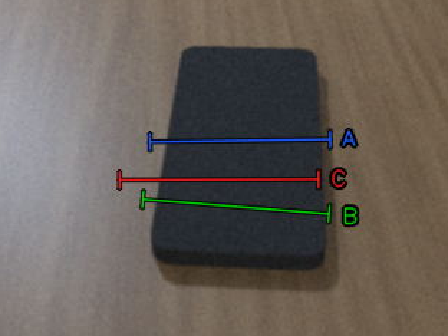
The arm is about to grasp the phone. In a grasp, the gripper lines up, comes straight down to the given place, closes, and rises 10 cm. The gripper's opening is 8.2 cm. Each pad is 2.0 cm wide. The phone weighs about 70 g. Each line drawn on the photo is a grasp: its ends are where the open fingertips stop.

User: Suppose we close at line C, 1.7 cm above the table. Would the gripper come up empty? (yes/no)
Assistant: yes
